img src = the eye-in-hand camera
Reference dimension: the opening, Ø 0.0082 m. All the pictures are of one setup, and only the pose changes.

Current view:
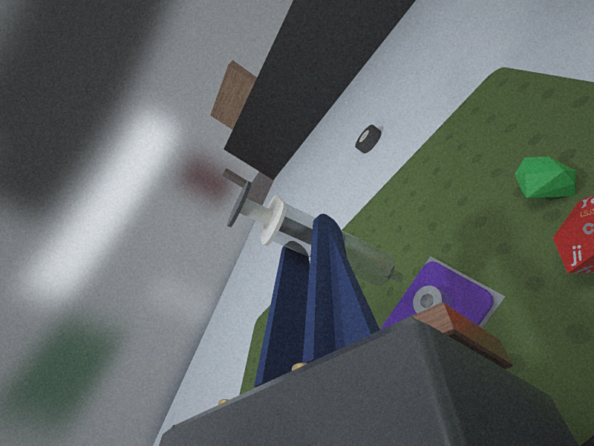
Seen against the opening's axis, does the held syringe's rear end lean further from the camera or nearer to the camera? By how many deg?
further, 4 degrees
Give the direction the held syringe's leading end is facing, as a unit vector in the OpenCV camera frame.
[0.87, 0.40, 0.30]

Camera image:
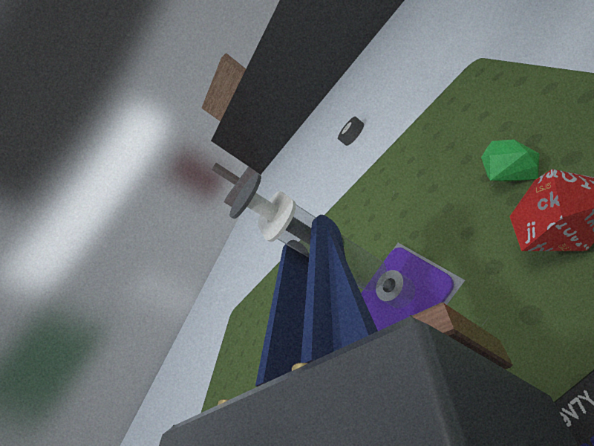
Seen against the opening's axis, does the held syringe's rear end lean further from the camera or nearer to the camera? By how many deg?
0 degrees
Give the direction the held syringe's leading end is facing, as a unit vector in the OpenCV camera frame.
[0.78, 0.49, 0.39]

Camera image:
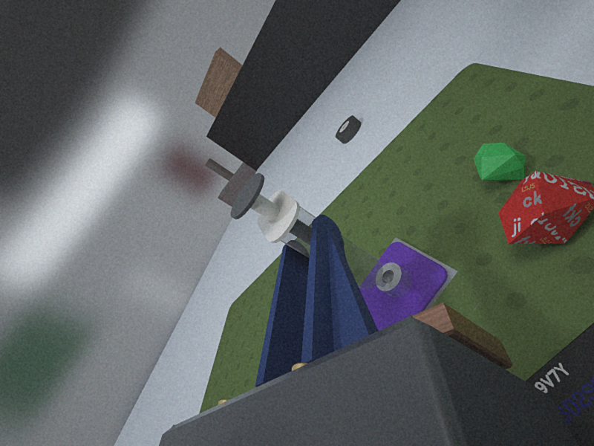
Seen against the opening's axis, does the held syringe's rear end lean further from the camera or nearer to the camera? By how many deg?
nearer, 2 degrees
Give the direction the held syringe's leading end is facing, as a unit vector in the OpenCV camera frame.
[0.75, 0.49, 0.45]

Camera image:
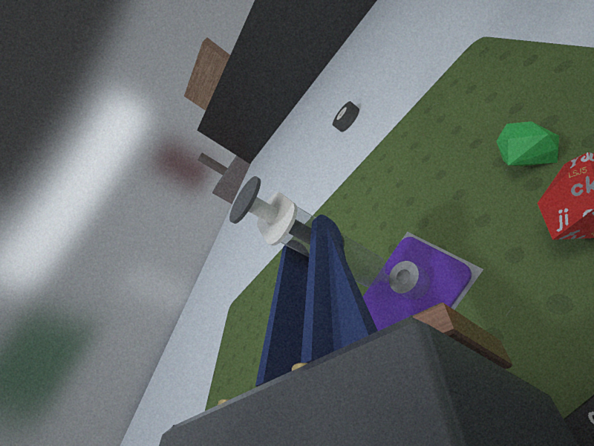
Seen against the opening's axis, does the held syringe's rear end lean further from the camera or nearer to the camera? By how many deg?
0 degrees
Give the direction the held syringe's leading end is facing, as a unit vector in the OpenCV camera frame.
[0.78, 0.44, 0.44]

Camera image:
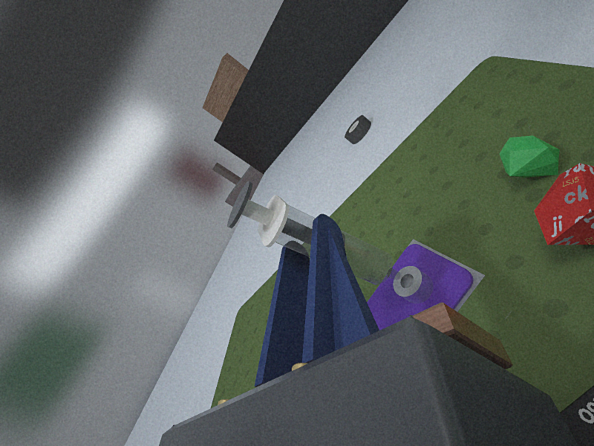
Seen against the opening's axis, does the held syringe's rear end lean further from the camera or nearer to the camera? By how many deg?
further, 3 degrees
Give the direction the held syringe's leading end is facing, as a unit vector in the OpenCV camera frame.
[0.85, 0.39, 0.34]

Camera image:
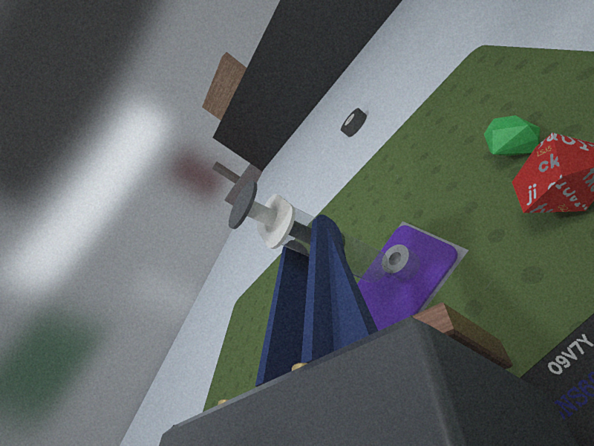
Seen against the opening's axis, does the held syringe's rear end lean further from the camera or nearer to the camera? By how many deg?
nearer, 4 degrees
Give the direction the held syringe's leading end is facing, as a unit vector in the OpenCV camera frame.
[0.81, 0.39, 0.44]
